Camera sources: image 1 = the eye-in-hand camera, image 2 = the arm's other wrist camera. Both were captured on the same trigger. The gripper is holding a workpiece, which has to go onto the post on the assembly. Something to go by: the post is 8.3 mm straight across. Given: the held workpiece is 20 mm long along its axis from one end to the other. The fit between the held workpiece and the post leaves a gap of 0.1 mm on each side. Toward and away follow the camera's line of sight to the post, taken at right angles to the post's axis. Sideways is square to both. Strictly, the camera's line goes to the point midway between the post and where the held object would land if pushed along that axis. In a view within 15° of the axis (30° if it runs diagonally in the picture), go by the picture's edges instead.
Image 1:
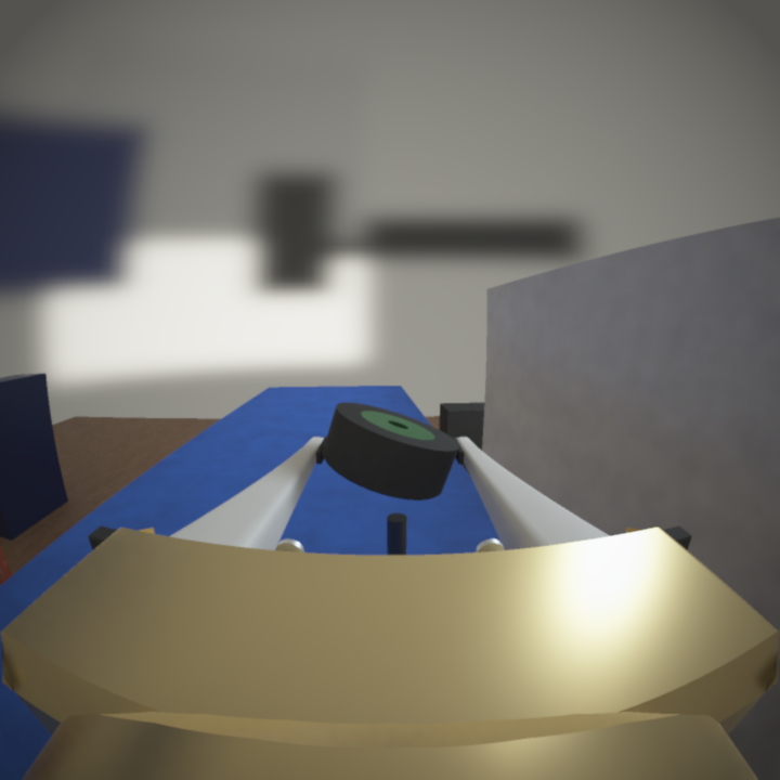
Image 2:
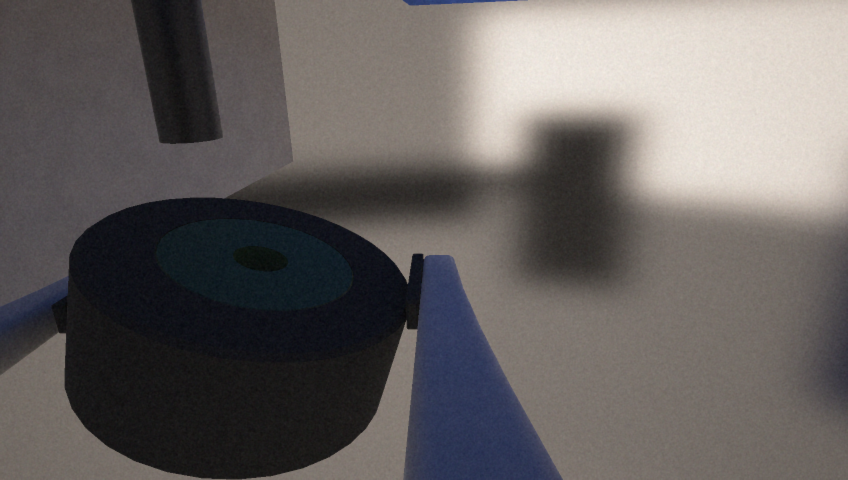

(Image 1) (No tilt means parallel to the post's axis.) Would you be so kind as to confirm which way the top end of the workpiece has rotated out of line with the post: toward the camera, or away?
Away
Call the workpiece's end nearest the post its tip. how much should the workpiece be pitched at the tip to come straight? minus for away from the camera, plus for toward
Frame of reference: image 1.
-2°
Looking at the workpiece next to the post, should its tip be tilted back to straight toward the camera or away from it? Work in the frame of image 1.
Its tip should be tilted back away from the camera.
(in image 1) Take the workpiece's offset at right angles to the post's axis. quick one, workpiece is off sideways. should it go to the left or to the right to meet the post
to the right
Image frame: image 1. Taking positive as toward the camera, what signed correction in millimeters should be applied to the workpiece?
+4 mm
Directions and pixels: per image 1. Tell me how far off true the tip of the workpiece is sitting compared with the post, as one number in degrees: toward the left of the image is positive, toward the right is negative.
18°
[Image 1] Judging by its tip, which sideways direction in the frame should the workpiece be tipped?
Right
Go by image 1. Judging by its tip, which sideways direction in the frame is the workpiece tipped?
Left
